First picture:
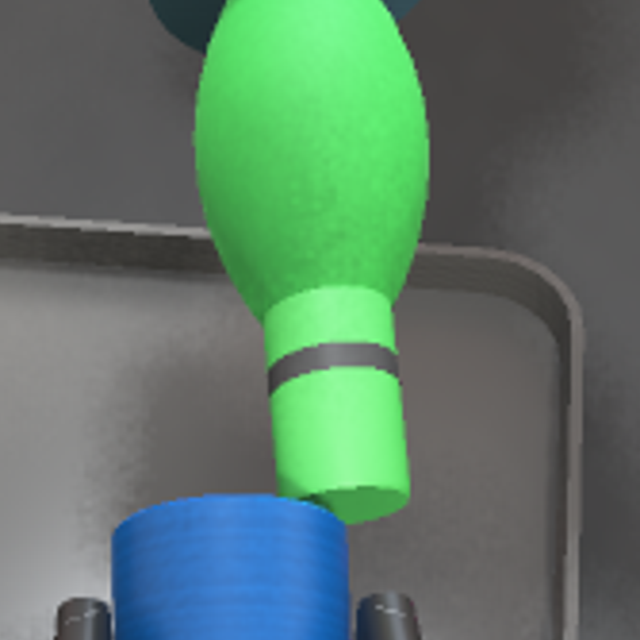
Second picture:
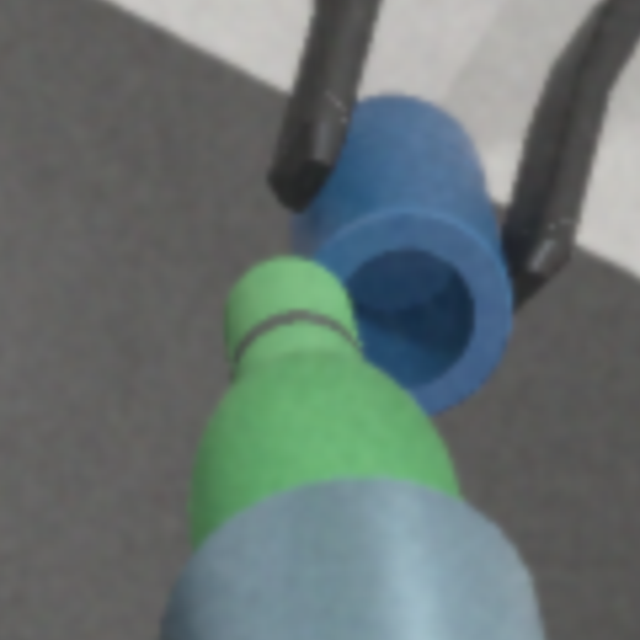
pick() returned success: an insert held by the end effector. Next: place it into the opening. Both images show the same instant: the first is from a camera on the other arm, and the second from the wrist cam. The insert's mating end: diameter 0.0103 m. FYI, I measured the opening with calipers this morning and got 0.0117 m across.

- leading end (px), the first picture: [345, 506]
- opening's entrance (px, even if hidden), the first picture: [228, 533]
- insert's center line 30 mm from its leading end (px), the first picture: [310, 151]
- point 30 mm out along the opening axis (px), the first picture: [220, 170]
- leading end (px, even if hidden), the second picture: [287, 320]
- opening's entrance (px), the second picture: [404, 320]
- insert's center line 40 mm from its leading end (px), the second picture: [339, 600]
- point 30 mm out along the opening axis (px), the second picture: [430, 516]
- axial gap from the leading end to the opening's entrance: 3 mm
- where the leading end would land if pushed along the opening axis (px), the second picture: [286, 303]
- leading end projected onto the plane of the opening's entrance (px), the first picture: [346, 543]
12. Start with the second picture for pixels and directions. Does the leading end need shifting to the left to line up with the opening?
no
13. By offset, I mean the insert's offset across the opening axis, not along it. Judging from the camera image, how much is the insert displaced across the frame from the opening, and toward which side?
9 mm toward the left
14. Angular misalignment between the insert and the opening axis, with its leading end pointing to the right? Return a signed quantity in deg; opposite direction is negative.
-4
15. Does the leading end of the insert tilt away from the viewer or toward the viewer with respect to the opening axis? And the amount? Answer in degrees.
0 degrees
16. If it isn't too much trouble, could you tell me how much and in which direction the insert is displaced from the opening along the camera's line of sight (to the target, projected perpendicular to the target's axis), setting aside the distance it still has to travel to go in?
2 mm toward the camera
